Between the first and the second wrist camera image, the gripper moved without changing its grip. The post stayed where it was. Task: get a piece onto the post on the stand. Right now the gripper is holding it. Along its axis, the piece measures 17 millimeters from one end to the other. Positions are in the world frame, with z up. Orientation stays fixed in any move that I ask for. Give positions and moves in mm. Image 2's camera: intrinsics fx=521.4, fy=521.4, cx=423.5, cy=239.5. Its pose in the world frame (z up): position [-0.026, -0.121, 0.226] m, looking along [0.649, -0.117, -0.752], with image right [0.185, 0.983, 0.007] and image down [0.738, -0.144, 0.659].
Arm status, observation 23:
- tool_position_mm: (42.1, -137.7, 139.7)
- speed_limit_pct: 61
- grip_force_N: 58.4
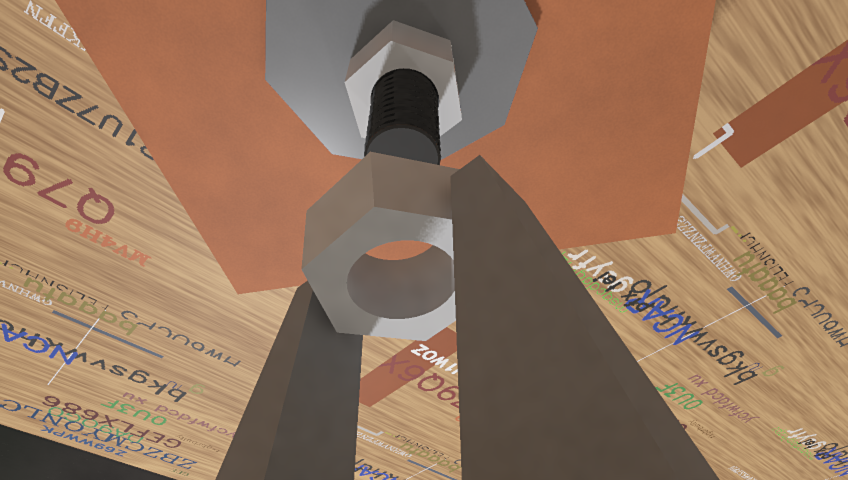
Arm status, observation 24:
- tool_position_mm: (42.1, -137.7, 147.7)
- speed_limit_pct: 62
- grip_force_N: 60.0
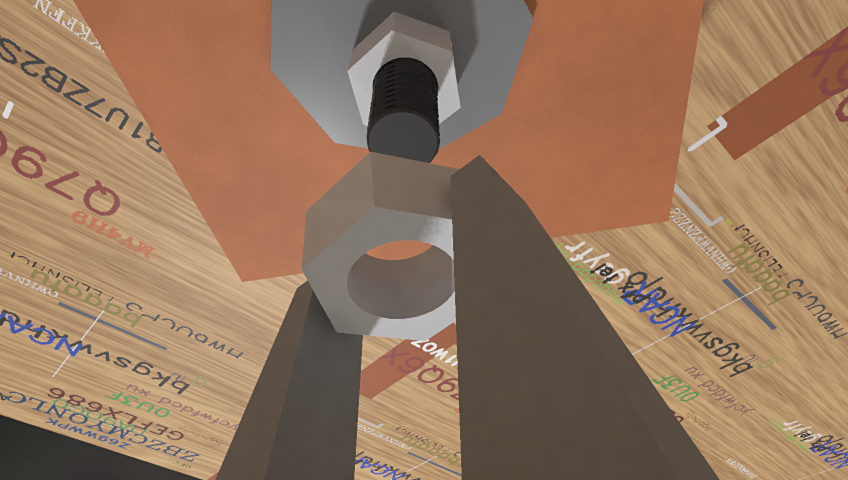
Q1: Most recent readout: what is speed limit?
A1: 62%
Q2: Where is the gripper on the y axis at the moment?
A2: -137.7 mm
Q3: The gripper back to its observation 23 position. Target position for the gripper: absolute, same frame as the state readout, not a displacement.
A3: (42.1, -137.7, 139.7)
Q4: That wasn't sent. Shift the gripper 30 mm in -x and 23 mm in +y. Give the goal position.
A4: (12.1, -114.7, 147.7)
